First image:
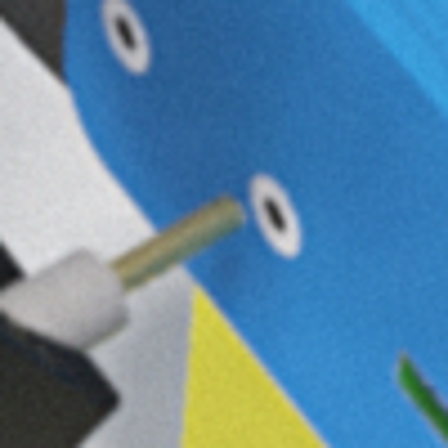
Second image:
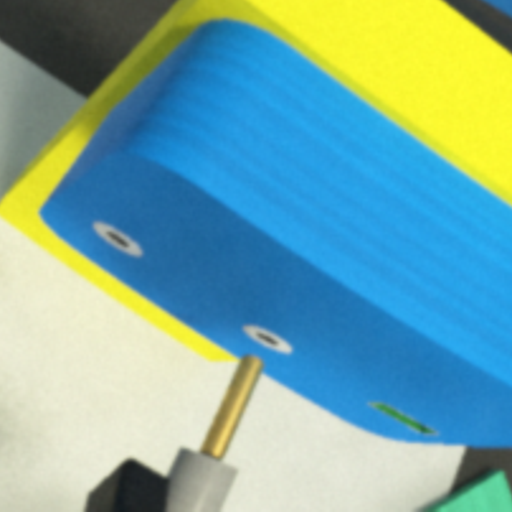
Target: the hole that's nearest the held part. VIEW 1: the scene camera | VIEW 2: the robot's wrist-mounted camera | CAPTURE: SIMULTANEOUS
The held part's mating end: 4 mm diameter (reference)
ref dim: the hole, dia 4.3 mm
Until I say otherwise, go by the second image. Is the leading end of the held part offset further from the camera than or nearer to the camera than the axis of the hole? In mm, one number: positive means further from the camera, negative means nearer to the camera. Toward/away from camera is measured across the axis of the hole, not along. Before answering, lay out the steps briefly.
The second image: leading end at (254, 357), hole at (267, 338)
The first image: leading end at (235, 209), hole at (275, 215)
Let g be the gap along the axis, d the offset away from the second image's camera, and s the offset to the right in the second image
s ≈ -0.3 mm
In the second image it looks 3.7 mm out along the axis: 0.97 g + 0.24 d = 3.7
In the first image it looks -2.3 mm across the axis (down is positive): 0.81 d + 0.58 s = -2.3
Solving: g = 4.5 mm, d = -2.6 mm
Answer: -2.6

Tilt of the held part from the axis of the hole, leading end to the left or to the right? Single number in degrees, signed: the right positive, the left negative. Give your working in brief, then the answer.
Leading end at (254, 357)
20 mm back along its center line: (204, 469)
If it were straight, that would be at (192, 463)
The difference has a component of 13.7 px to the right
At about 6.59 px/mm, that's 13.7 / 6.59 = 2.1 mm
Its back end leans asin(2.1 / 20) = 6° that way, so its leading end points to the left
Answer: -6
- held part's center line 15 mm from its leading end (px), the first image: (123, 275)
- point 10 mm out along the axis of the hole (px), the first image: (195, 252)
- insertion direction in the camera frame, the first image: [0.83, -0.33, 0.44]
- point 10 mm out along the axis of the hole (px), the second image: (238, 390)
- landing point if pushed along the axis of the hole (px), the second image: (267, 334)
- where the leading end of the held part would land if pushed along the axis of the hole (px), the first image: (270, 193)

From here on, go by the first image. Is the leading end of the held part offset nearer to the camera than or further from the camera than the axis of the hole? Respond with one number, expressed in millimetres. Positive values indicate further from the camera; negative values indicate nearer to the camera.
-1.3

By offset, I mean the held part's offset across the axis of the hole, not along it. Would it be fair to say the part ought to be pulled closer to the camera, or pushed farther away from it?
pushed
